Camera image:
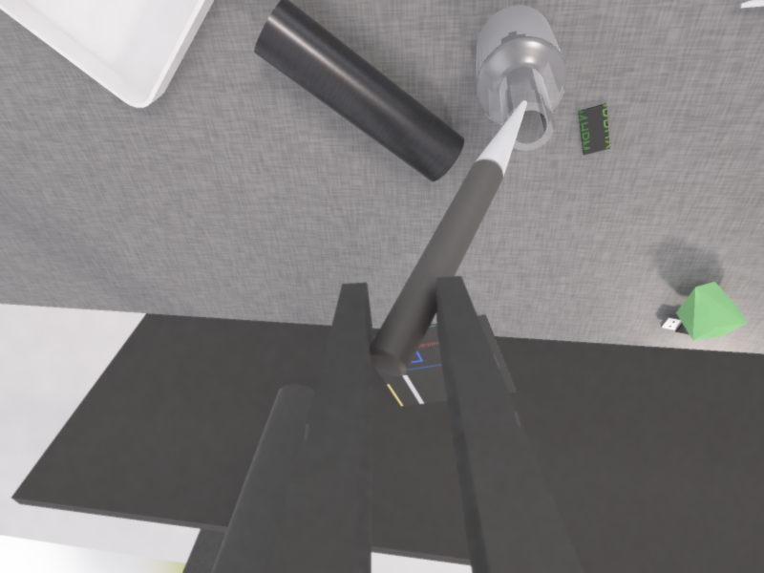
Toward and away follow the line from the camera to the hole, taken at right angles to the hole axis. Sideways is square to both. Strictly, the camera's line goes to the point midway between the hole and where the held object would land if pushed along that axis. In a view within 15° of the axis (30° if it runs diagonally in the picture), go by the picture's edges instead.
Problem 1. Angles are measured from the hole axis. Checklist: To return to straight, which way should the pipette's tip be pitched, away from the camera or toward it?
The tip should be pitched 4.6° away from the camera.

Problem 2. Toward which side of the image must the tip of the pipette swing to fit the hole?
Left

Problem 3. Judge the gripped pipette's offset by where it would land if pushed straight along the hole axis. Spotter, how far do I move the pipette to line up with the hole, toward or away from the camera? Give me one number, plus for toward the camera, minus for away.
-14 mm

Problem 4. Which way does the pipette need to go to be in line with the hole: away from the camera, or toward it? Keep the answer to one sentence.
It needs to go away from the camera.
